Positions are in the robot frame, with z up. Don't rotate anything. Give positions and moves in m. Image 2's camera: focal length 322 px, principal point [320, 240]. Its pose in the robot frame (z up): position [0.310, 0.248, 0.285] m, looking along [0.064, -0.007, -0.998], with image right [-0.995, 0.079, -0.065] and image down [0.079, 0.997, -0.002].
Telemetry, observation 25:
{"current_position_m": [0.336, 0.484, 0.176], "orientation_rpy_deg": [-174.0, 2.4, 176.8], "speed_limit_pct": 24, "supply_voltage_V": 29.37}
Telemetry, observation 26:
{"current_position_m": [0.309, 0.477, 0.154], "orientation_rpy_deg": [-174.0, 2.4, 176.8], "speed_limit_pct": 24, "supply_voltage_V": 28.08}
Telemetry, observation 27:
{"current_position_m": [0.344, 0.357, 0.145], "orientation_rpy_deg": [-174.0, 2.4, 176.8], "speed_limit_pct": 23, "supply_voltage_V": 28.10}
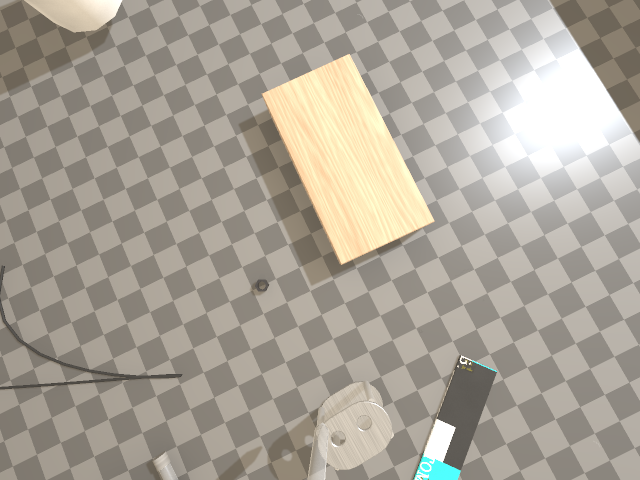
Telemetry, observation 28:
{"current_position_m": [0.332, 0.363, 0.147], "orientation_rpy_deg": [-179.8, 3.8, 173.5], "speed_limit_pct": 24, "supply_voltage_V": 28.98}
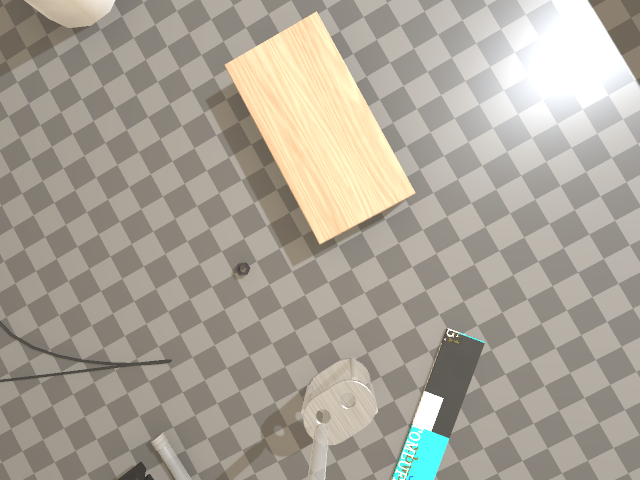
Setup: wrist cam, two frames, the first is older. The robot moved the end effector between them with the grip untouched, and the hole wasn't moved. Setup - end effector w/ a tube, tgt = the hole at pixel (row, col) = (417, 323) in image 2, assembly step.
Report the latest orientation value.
[-179.8, 3.8, 173.5]
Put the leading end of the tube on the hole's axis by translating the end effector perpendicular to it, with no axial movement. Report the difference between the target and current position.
[0.000, 0.000, 0.000]
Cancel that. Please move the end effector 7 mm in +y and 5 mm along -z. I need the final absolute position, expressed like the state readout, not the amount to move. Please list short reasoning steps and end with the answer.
Now at [0.332, 0.363, 0.147]
Move by [0.000, 0.007, -0.005]
x: 0.332 + 0.000 = 0.332
y: 0.363 + 0.007 = 0.370
z: 0.147 - 0.005 = 0.142
Answer: [0.332, 0.370, 0.142]
